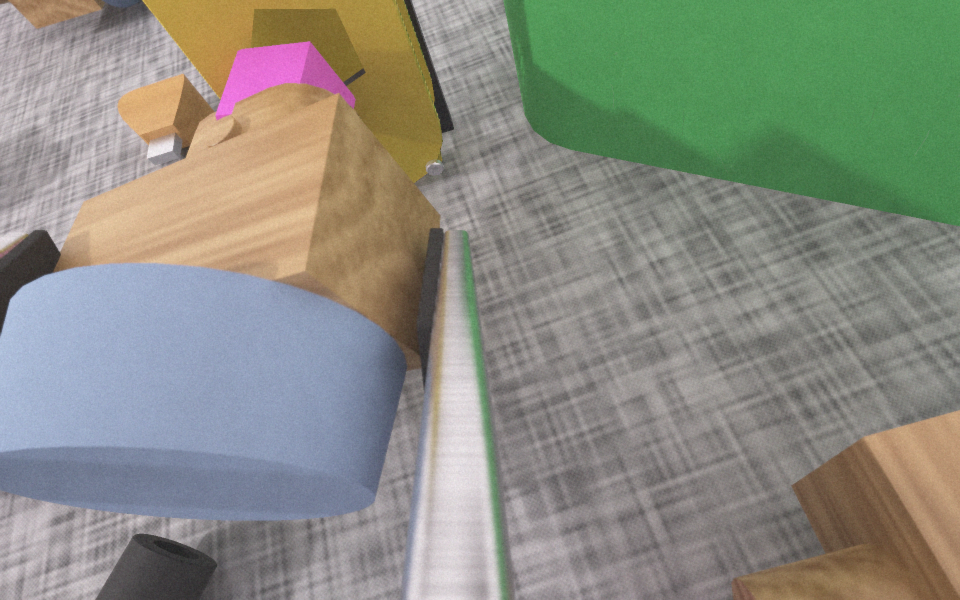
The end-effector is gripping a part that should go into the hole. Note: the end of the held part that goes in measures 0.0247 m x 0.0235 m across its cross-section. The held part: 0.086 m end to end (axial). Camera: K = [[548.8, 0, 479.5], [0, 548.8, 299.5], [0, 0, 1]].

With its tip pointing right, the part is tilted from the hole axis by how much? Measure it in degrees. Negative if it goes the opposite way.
9.3

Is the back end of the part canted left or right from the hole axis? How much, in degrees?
9.3° left

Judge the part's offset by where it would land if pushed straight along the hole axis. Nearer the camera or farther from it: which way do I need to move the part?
Nearer the camera.

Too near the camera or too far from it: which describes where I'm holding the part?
Too far from it.

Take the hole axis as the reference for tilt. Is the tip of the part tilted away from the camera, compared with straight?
No

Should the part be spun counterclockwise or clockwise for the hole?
Clockwise

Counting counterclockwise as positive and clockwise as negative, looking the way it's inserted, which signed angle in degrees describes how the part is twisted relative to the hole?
12.5°
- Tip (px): (295, 86)
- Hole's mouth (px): (304, 57)
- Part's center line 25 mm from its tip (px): (274, 171)
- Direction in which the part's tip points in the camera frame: [0.00, -0.87, 0.50]
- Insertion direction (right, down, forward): [-0.17, -0.84, 0.51]
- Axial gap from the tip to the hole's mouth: 2.1 mm
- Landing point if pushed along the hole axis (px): (295, 79)
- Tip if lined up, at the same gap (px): (304, 63)
